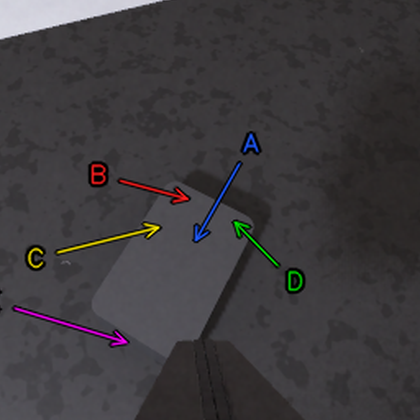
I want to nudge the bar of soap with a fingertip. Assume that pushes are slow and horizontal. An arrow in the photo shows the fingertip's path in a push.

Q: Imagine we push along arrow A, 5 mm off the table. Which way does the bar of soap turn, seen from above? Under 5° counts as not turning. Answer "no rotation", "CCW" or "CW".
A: no rotation

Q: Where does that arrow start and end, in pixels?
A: From [239, 163] to [195, 240]
